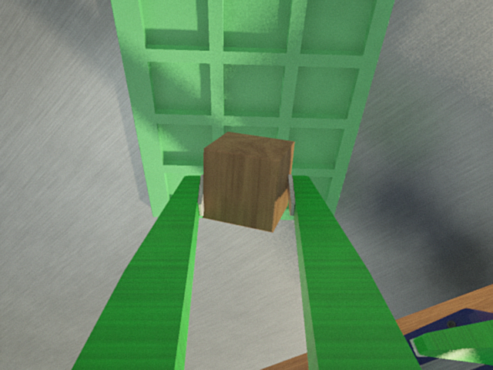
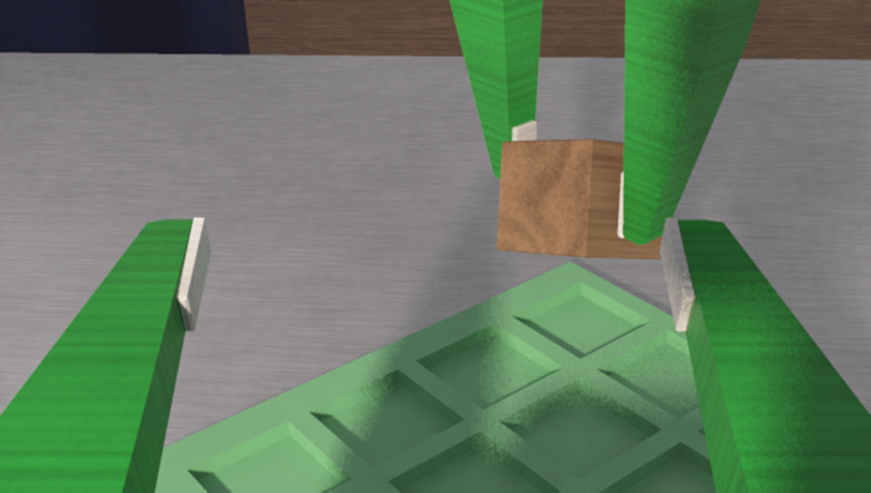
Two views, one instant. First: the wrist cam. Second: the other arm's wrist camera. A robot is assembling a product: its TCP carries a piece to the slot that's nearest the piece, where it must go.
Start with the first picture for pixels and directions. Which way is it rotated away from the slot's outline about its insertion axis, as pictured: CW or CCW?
CCW
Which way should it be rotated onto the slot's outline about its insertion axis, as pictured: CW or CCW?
CW
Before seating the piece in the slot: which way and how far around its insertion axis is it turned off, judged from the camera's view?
counterclockwise 2°
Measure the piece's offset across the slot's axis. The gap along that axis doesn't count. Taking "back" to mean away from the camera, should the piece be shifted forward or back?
forward
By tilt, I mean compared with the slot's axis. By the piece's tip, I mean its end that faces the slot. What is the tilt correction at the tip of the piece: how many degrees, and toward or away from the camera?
23° toward the camera
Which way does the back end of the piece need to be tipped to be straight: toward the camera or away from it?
The back end needs to be tipped away from the camera.
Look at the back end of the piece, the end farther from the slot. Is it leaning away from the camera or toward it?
Toward it
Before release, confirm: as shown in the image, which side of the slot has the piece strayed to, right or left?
Right
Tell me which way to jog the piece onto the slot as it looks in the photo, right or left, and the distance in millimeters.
Left, 1.5 millimeters
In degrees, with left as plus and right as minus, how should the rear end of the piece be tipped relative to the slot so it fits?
-17°
